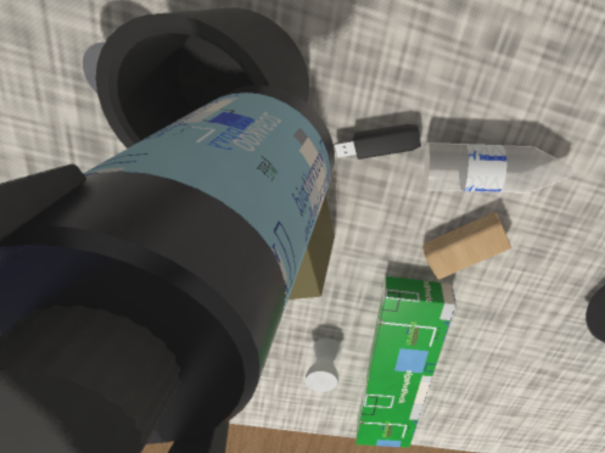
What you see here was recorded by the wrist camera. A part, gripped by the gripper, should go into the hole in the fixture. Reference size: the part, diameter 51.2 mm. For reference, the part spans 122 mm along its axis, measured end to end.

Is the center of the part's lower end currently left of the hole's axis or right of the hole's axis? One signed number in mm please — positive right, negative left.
+31.4

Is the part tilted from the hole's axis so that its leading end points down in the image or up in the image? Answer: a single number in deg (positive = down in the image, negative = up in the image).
+1

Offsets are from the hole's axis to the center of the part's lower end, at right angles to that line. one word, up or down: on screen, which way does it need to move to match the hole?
up
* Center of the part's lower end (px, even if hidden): (272, 150)
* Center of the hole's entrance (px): (191, 111)
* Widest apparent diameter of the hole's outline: 164 px
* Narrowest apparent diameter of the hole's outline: 124 px
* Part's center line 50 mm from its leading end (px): (227, 205)
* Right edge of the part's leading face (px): (330, 149)
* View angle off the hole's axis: 28 degrees
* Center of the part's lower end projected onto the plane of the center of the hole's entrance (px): (277, 144)
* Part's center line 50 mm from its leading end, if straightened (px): (229, 206)
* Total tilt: 1 degree
